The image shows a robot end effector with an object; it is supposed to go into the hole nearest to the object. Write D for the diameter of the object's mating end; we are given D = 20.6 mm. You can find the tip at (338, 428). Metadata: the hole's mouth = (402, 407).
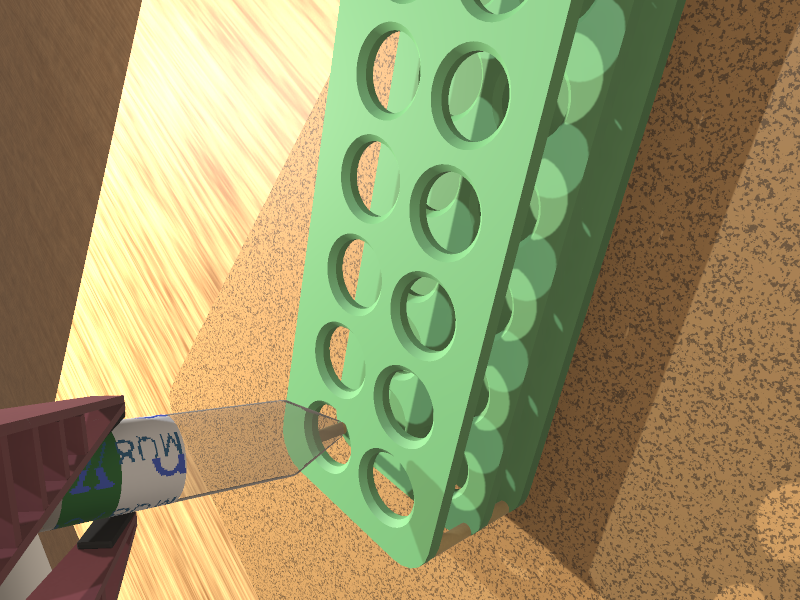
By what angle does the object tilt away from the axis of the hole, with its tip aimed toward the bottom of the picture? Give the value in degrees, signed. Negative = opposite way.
8
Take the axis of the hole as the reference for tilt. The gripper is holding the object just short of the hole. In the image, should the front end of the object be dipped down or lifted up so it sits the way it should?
up
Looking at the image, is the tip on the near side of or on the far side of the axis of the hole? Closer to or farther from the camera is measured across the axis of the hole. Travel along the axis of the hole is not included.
far side
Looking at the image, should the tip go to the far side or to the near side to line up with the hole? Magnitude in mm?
near side, 4.0 mm
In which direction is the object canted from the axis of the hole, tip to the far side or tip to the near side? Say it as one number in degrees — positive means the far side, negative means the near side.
5
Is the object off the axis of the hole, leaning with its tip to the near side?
no
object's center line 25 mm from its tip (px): (265, 441)
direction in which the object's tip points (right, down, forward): [0.71, 0.00, 0.71]
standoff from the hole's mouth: 22.4 mm
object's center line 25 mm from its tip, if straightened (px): (264, 455)
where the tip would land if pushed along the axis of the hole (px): (394, 408)
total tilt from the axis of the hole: 9°
